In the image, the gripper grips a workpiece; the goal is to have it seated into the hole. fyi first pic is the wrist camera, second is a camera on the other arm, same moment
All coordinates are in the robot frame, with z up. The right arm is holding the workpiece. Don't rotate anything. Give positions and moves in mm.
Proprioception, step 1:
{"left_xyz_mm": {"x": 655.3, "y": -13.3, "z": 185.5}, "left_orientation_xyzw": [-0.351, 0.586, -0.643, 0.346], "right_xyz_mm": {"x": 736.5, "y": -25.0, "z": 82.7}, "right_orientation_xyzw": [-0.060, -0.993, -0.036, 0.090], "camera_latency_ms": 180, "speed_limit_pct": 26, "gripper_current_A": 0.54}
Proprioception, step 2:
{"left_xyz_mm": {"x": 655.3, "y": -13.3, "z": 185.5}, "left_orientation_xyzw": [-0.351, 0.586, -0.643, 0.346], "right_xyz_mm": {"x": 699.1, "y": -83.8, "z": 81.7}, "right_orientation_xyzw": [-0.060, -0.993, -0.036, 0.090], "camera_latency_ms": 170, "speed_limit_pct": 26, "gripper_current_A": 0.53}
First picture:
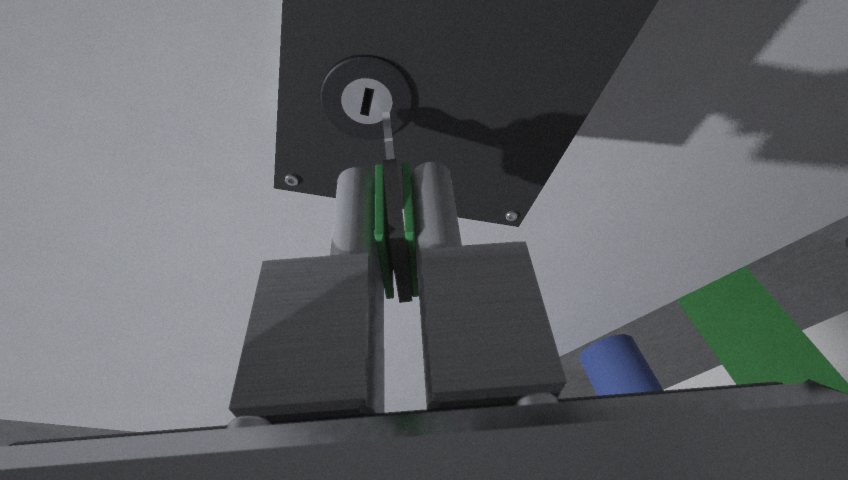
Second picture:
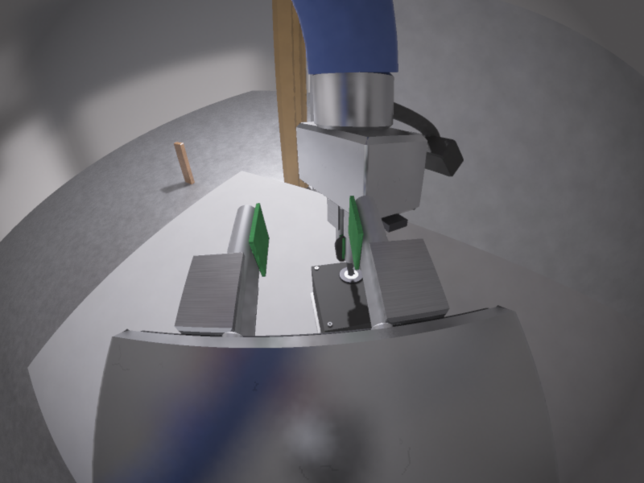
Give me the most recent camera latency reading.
170 ms

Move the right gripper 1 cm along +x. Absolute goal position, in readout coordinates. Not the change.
{"x": 709.1, "y": -83.8, "z": 81.7}
